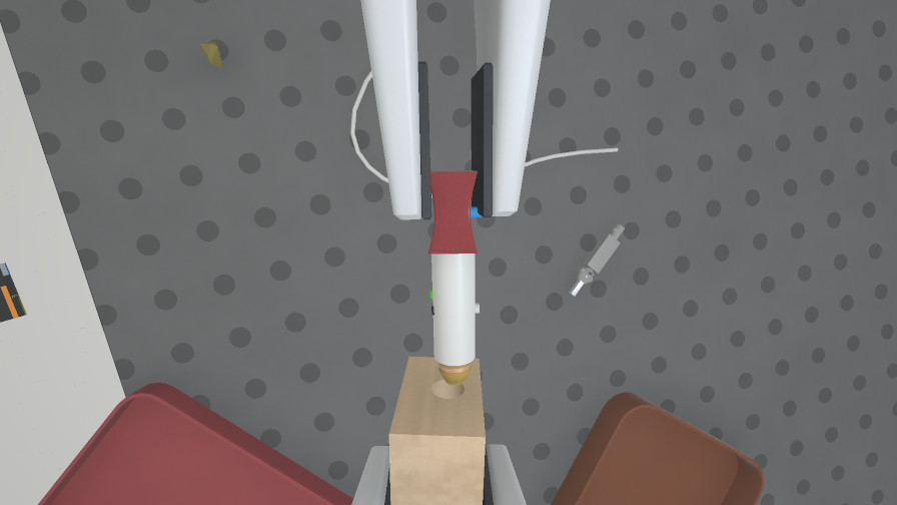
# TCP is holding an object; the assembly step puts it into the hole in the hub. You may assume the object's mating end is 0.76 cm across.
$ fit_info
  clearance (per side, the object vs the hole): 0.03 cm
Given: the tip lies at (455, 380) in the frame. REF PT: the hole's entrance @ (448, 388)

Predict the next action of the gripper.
Shift the object 1.6 mm to the left and 2.5 mm further from the camera. Then slide it straight in.
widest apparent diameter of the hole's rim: 33 px
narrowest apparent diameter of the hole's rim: 19 px
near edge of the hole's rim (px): (447, 398)
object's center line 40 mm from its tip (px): (452, 213)
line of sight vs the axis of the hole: 57°
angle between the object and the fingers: 1°
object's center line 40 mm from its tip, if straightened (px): (458, 214)
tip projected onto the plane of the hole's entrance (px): (454, 394)
